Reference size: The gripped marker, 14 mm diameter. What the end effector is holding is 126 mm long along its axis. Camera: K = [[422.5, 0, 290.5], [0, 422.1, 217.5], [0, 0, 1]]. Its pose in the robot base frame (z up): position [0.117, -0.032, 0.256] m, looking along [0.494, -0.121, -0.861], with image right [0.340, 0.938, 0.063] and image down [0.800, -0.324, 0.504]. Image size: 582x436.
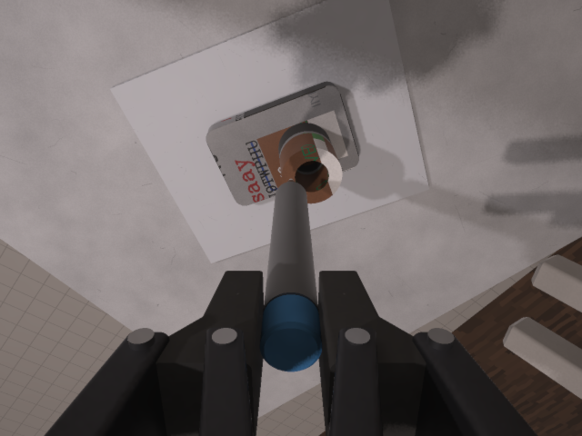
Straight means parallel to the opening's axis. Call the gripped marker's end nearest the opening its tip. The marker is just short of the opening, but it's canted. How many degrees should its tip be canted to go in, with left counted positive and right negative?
+2°
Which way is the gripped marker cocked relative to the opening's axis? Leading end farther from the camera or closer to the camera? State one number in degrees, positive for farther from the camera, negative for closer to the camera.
8
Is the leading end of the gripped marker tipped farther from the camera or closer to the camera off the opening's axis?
Farther
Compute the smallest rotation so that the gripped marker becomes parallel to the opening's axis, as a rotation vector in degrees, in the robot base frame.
[-1, 9, 0]
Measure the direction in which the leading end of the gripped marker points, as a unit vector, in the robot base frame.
[0.15, 0.01, -0.99]
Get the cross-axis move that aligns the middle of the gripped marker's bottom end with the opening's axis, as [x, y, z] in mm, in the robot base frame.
[6.7, 9.9, 0.0]
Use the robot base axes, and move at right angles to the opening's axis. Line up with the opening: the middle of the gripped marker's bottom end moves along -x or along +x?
+x
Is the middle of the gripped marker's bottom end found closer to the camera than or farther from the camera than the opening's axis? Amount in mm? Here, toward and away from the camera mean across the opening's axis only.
Closer, 5 mm
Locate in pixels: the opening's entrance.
(311, 176)
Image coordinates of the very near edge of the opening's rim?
(309, 161)
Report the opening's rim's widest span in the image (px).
34 px
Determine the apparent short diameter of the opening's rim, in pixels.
31 px
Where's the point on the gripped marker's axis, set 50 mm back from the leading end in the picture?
(291, 218)
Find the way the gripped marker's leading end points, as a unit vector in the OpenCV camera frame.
[0.00, -0.38, 0.92]
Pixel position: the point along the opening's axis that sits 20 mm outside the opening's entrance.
(316, 194)
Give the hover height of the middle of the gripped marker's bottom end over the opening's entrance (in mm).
9 mm
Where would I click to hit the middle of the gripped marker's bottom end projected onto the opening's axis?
(313, 184)
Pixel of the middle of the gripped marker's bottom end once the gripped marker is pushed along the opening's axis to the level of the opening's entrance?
(289, 172)
